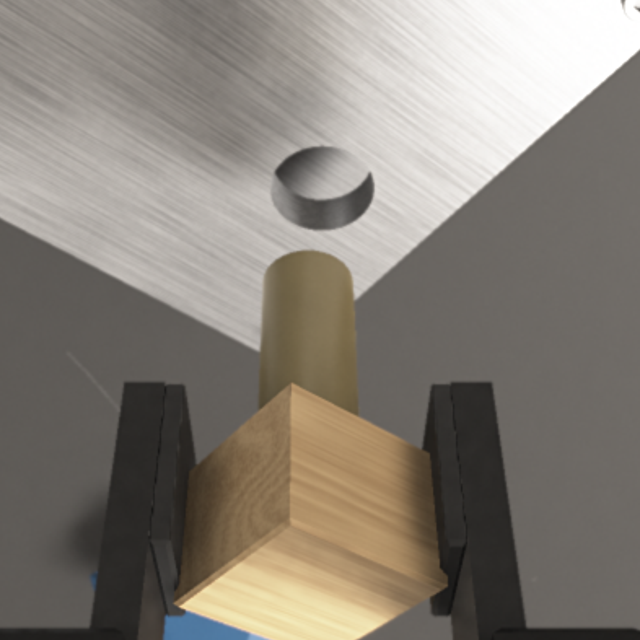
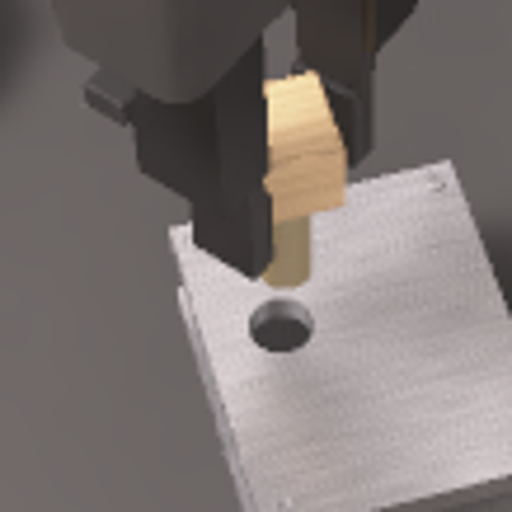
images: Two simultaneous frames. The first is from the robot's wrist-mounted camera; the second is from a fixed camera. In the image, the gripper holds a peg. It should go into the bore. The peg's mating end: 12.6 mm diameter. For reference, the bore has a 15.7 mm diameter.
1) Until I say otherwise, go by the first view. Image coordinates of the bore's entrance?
[322, 190]
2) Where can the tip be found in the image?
[307, 285]
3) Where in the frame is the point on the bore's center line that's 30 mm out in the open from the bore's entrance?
[324, 335]
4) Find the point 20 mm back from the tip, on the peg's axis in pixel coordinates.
[308, 394]
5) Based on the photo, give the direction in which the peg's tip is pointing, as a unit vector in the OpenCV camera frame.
[0.00, -0.80, 0.60]
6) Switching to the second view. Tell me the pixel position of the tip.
[285, 266]
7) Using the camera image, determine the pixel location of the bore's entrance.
[281, 325]
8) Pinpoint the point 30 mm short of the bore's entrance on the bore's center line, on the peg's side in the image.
[277, 247]
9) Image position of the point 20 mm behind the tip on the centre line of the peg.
[283, 211]
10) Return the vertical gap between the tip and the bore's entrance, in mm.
20.6
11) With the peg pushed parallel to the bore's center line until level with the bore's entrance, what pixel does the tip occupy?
[287, 319]
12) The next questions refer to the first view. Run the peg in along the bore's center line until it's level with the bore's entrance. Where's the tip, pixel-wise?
[307, 188]
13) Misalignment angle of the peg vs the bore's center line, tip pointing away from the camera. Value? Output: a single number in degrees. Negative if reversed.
1
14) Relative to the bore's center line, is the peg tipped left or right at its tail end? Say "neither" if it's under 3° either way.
neither
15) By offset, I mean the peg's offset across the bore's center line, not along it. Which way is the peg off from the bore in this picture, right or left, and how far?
Left, 2.2 mm
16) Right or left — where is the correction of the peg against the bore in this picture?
Right
